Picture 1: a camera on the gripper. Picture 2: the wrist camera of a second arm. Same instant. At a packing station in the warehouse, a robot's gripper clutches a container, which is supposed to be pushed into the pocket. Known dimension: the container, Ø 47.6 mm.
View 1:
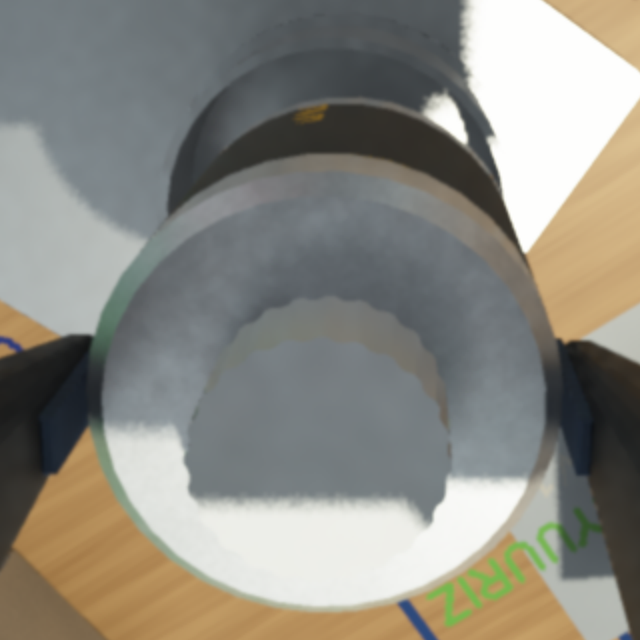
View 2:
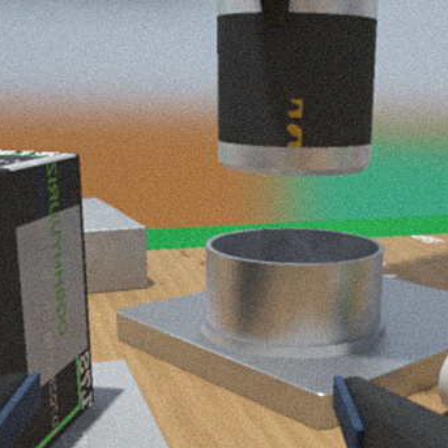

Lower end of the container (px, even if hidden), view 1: (351, 260)
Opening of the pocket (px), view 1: (338, 217)
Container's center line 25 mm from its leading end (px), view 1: (342, 315)
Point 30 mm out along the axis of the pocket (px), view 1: (327, 267)
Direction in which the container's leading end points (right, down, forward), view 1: [-0.08, -0.25, 0.96]
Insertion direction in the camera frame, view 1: [-0.08, -0.25, 0.96]
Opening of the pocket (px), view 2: (295, 244)
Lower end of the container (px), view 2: (294, 167)
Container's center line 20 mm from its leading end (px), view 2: (295, 102)
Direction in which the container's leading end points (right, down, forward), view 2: [-0.02, 0.96, 0.29]
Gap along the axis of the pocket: 25.2 mm
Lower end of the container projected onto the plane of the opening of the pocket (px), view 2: (292, 246)
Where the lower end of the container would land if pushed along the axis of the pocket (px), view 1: (357, 219)

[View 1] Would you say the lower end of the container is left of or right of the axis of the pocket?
Right

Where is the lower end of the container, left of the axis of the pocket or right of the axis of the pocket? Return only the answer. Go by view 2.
Left

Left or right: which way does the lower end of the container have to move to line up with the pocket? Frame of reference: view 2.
Right
